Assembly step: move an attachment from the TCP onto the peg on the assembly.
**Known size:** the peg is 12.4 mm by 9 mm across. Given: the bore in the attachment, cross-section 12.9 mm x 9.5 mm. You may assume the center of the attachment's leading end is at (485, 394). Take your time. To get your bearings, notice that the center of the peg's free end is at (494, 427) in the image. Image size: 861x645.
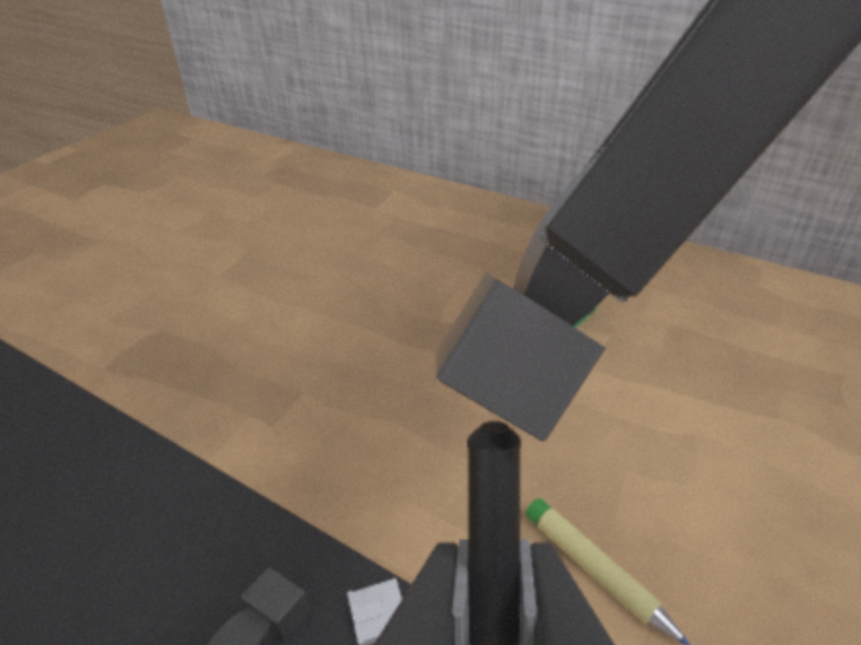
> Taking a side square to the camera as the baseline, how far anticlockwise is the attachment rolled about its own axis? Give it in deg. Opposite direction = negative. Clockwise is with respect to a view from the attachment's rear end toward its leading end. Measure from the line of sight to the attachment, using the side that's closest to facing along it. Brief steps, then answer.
Across its leading end, its midline runs from (434, 363) to (534, 423)
Square to the camera, that would run from (435, 362) to (535, 426)
So it's rolled about 11° anticlockwise
Final answer: 11
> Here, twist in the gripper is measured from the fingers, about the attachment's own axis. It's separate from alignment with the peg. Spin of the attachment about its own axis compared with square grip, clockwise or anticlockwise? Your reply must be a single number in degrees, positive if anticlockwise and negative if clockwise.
6
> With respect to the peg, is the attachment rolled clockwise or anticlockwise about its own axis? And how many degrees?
6° anticlockwise
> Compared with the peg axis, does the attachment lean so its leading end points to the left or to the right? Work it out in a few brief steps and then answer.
Leading end at (485, 394)
20 mm back along its center line: (550, 291)
If it were straight, that would be at (485, 272)
The difference has a component of 65.7 px to the right
At about 6.17 px/mm, that's 65.7 / 6.17 = 10.6 mm
Its rear end leans asin(10.6 / 20) = 32° that way, so its leading end points to the left
Final answer: Left
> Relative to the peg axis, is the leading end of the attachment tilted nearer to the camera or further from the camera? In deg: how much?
2° nearer
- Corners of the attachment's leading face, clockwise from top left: (434, 351), (525, 405), (546, 445), (434, 379)
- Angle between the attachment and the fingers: 5°
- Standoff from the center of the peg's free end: 5.4 mm
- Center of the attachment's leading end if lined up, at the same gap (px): (494, 395)
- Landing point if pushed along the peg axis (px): (485, 425)
